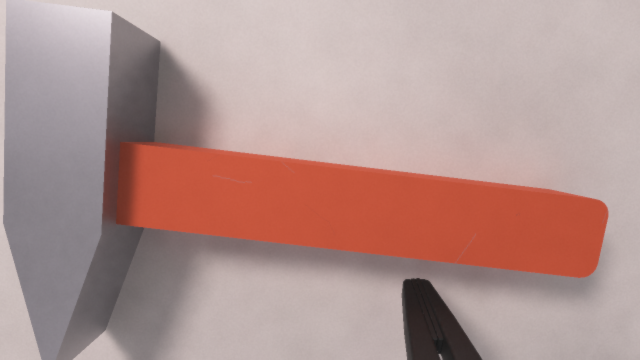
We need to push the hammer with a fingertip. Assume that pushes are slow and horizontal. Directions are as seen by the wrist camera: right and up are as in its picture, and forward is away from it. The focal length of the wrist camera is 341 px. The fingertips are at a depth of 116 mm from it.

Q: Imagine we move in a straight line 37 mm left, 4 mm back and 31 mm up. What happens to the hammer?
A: It slides, and turns counterclockwise by about 15° (seen from above).

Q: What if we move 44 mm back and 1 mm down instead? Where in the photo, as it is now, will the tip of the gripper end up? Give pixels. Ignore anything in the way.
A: (470, 354)

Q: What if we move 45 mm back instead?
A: (472, 350)

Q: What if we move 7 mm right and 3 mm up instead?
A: (435, 274)

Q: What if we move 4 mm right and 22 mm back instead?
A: (450, 308)
